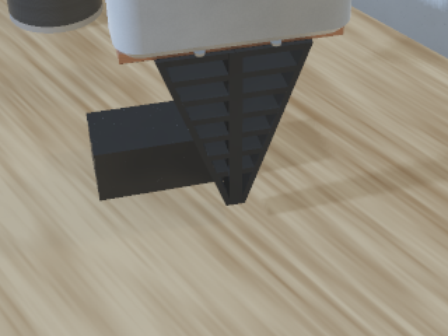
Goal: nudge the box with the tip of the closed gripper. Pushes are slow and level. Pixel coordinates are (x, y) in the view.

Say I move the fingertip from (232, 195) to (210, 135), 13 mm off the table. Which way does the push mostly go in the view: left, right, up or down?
up

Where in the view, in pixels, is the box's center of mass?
(162, 145)

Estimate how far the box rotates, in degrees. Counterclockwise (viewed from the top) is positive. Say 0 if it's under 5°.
36
